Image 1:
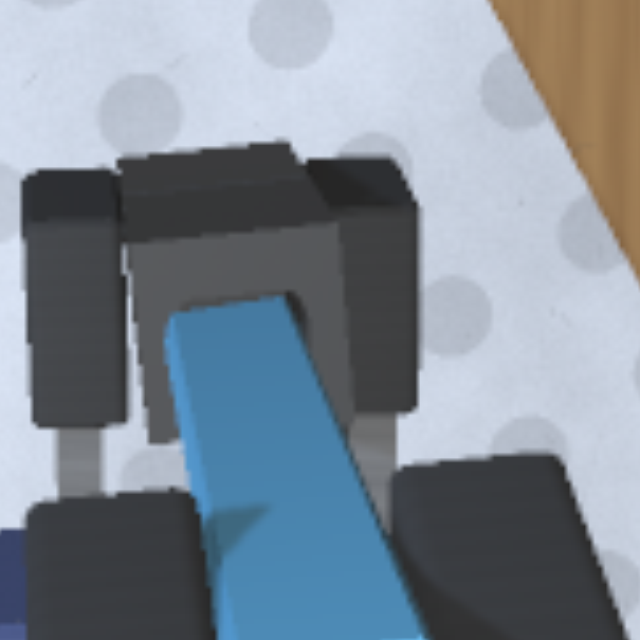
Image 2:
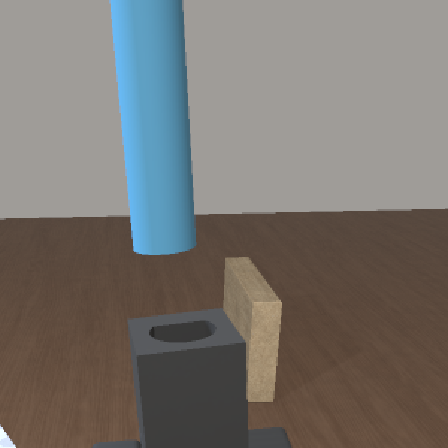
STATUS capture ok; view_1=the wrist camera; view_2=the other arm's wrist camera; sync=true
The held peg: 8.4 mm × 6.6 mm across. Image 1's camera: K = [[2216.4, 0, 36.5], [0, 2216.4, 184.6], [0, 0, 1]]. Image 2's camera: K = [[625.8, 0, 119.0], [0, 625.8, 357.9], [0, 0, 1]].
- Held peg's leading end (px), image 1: x=232, y=341
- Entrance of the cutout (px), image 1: x=242, y=335
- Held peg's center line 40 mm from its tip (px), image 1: x=298, y=566
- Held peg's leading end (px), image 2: x=164, y=246
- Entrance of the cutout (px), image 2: x=182, y=329
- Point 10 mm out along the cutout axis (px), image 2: x=177, y=259
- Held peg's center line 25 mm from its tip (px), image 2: x=149, y=39
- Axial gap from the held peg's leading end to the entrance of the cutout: 1.12 cm
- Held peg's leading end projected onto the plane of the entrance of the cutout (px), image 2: x=170, y=324
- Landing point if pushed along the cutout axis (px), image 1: x=220, y=300
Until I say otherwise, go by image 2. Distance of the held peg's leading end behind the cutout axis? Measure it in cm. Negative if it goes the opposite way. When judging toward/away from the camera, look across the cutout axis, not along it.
+0.24
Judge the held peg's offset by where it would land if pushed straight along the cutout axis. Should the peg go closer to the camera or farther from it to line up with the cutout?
Closer
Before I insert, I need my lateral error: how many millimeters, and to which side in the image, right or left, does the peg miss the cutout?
1.6 mm, left
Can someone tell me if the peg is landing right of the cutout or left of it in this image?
It's landing left of it.
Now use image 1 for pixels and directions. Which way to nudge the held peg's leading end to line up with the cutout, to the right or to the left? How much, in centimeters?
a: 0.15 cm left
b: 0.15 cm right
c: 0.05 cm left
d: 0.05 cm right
b
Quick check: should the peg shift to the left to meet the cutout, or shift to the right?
It should shift to the right.
